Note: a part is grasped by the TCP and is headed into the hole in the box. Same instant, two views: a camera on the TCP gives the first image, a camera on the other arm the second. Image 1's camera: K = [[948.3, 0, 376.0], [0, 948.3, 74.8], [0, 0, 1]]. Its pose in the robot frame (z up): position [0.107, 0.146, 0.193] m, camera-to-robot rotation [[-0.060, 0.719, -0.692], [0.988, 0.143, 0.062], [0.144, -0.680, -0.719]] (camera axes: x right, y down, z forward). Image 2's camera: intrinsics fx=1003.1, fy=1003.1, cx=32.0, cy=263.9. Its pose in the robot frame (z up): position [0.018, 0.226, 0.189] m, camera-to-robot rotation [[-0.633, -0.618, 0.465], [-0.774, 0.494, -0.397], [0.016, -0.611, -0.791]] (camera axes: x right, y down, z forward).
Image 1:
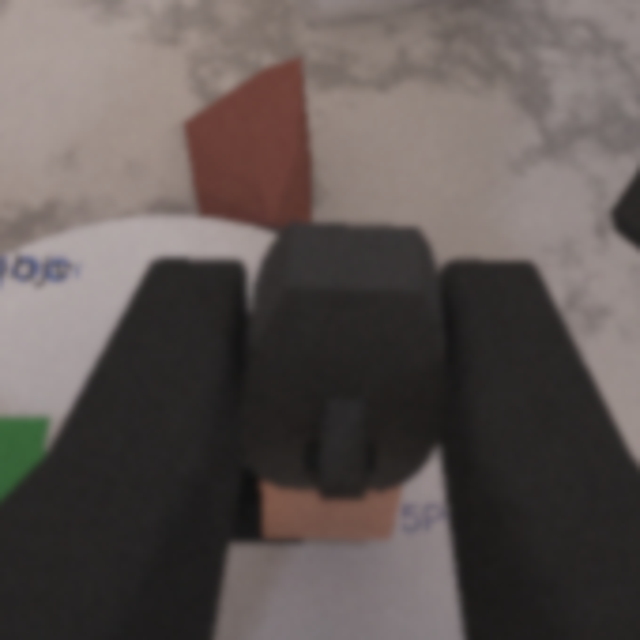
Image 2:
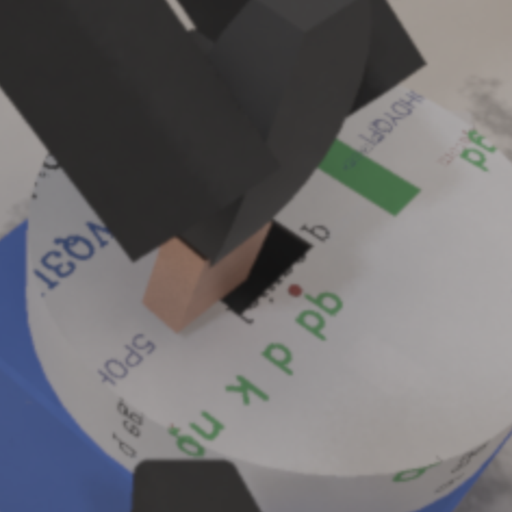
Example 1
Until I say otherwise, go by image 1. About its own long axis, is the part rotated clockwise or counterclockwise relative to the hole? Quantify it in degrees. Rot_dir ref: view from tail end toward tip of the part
clockwise, 2 degrees
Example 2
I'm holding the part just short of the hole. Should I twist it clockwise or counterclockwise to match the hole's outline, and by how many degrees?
Counterclockwise, 2 degrees.
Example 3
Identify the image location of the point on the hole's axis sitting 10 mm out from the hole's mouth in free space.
x=231, y=469
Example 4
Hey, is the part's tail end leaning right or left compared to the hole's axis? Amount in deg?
left, 4 degrees
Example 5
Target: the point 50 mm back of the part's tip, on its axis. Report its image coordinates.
x=354, y=261
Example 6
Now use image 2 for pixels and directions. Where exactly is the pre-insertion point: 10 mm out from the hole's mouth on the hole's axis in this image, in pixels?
x=265, y=217
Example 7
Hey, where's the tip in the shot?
x=193, y=293
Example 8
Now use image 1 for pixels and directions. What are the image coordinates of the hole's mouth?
x=228, y=501
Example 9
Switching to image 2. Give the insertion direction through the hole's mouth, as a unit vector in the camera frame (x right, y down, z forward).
[-0.02, 0.61, 0.79]
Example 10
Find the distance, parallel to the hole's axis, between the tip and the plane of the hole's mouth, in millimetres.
1.9 mm
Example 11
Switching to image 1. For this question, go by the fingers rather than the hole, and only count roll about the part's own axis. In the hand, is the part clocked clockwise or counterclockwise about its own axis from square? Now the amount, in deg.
0 degrees
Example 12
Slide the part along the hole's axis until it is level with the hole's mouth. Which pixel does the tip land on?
x=326, y=517
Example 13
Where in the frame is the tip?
x=328, y=511
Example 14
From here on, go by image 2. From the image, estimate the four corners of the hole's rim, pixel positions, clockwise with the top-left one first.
x=192, y=277, x=263, y=214, x=310, y=245, x=240, y=312
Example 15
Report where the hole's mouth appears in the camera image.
x=252, y=261
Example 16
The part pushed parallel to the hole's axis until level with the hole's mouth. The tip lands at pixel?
x=191, y=301
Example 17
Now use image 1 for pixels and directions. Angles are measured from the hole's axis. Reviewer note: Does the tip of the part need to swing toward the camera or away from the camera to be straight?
The tip needs to swing 3° away from the camera.
